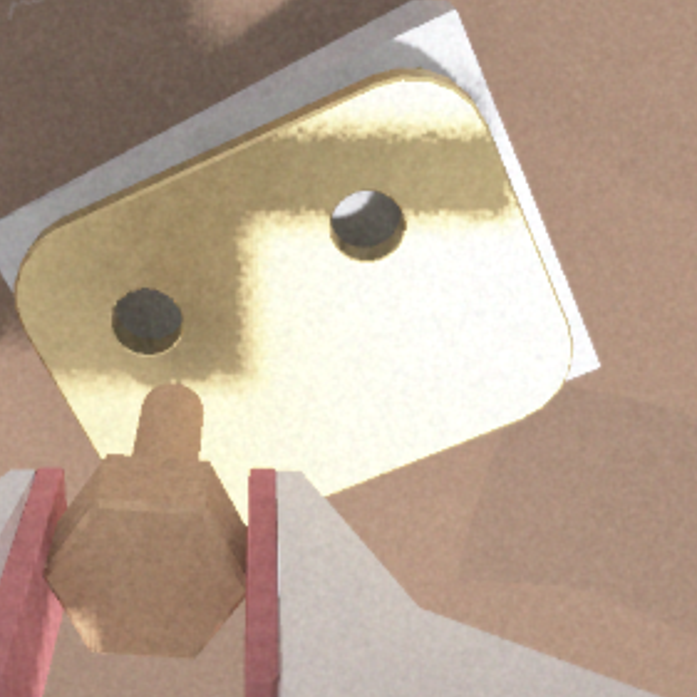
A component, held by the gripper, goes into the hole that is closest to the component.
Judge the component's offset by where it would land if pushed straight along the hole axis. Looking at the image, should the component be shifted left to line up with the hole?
Yes

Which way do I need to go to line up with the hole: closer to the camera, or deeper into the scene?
Closer to the camera.
